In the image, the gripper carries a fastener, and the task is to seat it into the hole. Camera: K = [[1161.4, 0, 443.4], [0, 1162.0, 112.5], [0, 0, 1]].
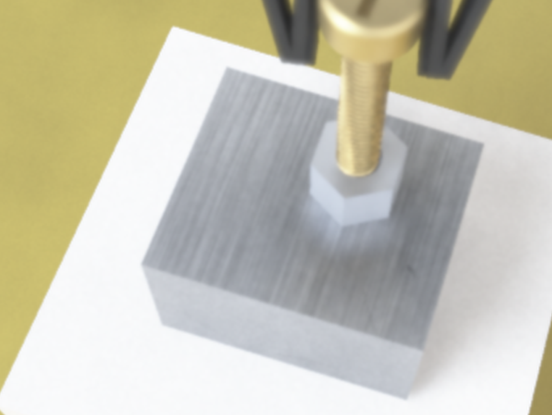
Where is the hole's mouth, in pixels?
(359, 155)
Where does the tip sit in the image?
(357, 157)
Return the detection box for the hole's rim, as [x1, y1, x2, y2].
[336, 134, 382, 176]
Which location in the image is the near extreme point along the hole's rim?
(357, 176)
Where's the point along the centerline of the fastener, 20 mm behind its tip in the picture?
(364, 86)
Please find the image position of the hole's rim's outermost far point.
(361, 135)
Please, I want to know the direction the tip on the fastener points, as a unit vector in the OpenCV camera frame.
[-0.11, 0.46, 0.88]
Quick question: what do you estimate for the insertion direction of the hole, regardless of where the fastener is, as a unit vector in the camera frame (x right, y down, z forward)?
[-0.11, 0.46, 0.88]
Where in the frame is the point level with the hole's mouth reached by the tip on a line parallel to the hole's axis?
(357, 160)
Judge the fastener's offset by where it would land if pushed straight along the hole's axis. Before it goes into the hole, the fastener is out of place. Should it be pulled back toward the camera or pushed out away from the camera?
Pushed out
